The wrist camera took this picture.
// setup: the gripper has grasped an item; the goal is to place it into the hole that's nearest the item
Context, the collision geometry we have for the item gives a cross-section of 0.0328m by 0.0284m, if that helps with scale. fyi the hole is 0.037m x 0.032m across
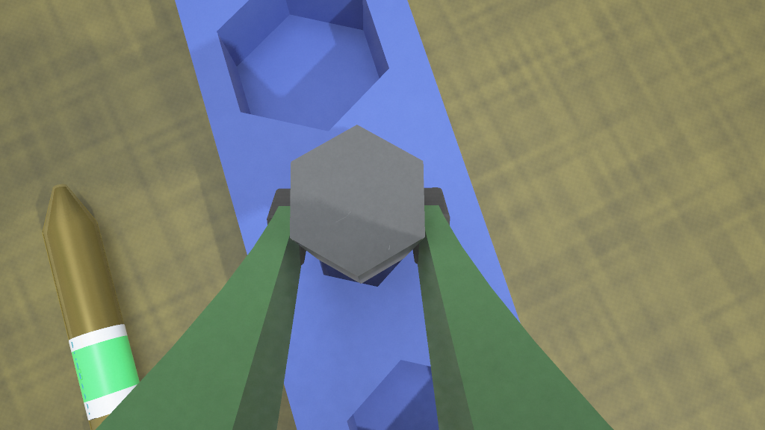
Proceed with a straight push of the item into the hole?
No. Turn the item 17° counterclockwise, as seen from its top. Then guide it straight in.
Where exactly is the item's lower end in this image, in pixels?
(360, 233)
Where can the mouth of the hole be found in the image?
(361, 234)
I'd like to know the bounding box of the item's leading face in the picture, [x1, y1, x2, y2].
[317, 187, 404, 280]
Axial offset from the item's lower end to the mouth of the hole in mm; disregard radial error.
Hard to tell from nearly end-on: probably 0 to 7 mm. A look from the side would settle it.
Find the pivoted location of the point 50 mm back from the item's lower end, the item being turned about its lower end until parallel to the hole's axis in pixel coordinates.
(358, 208)
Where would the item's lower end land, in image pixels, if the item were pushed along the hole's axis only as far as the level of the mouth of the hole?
(360, 235)
